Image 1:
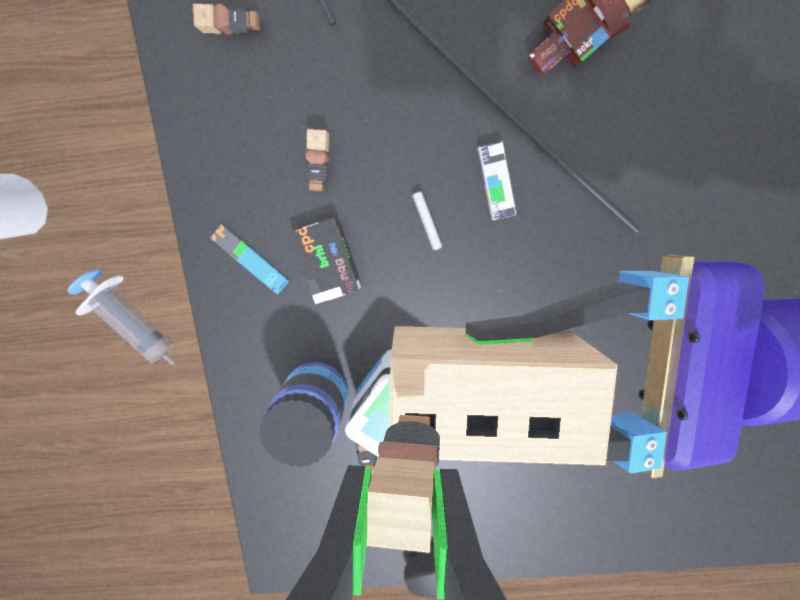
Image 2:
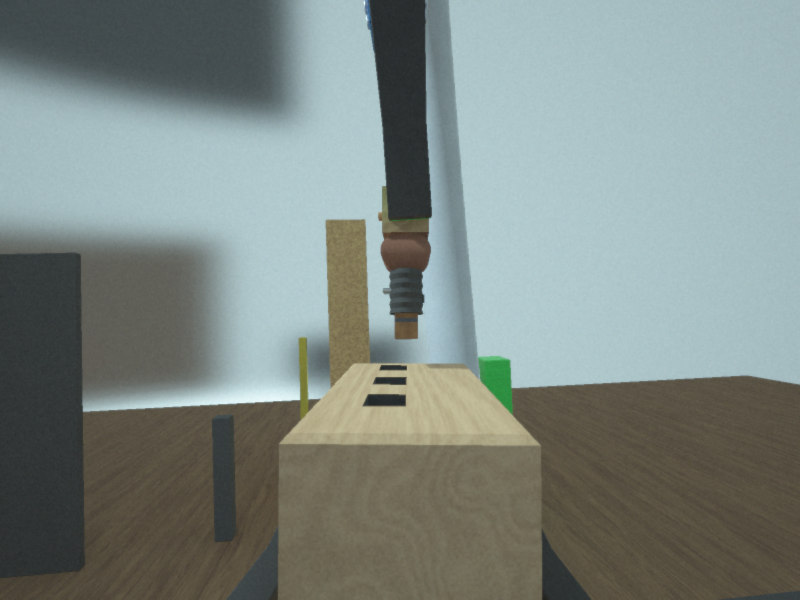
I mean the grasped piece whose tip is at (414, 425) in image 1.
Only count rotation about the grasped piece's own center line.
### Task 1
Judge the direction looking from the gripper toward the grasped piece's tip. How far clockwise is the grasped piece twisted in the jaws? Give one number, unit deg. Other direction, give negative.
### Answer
0
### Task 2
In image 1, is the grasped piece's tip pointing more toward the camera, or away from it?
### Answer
Away
